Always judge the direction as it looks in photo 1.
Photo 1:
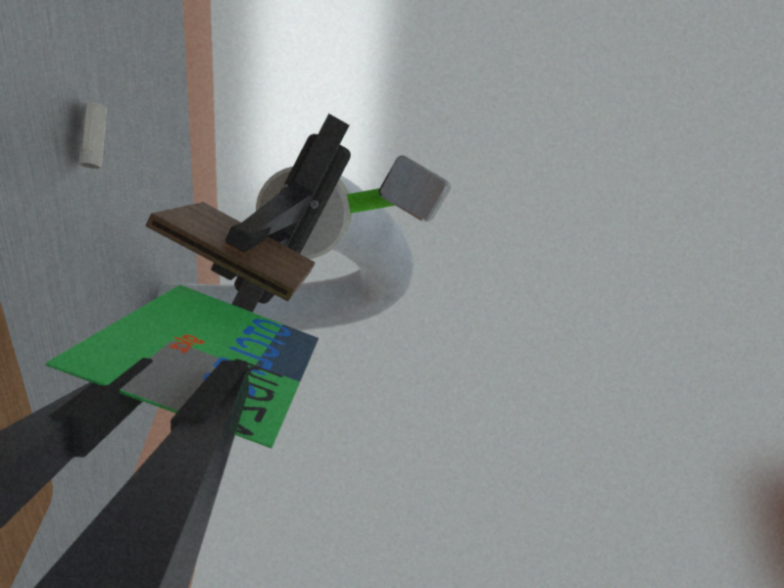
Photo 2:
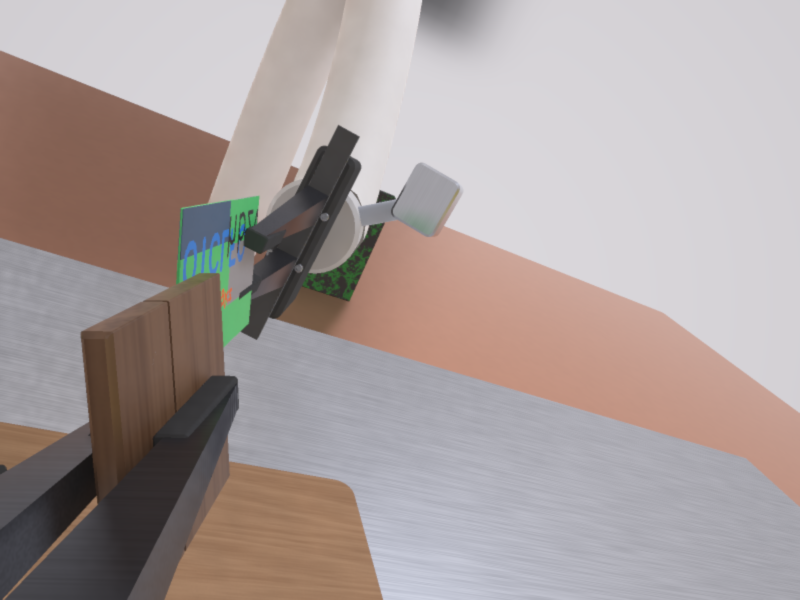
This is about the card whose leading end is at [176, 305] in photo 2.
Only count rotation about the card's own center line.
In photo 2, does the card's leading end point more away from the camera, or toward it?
Toward
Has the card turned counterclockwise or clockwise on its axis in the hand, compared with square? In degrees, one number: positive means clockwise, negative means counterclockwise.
20
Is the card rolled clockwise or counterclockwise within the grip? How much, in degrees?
Clockwise, 20°
